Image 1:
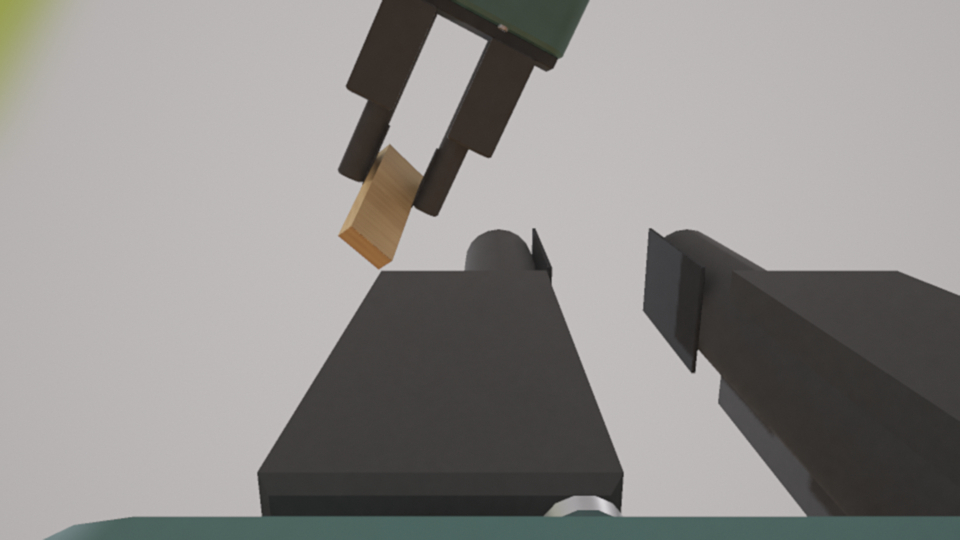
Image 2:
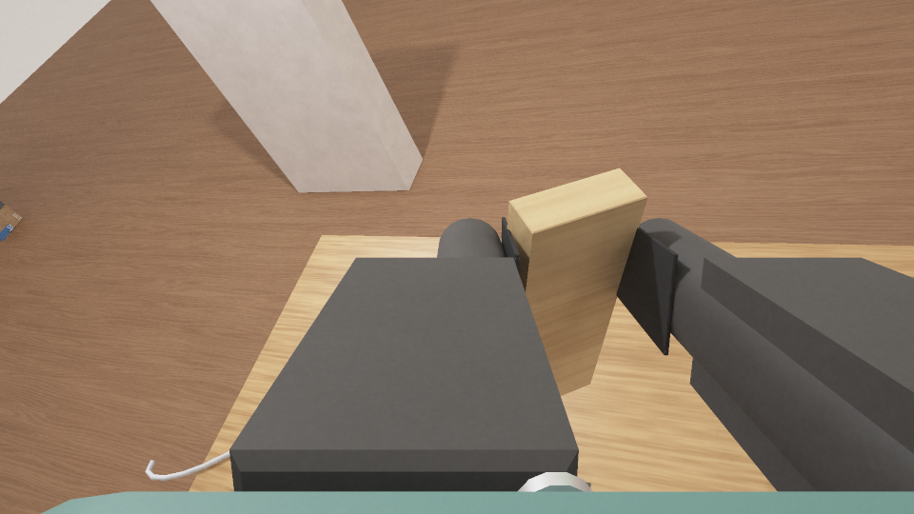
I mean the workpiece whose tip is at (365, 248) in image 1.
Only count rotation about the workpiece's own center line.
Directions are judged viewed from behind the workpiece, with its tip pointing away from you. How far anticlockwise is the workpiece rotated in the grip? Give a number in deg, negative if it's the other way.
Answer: 23
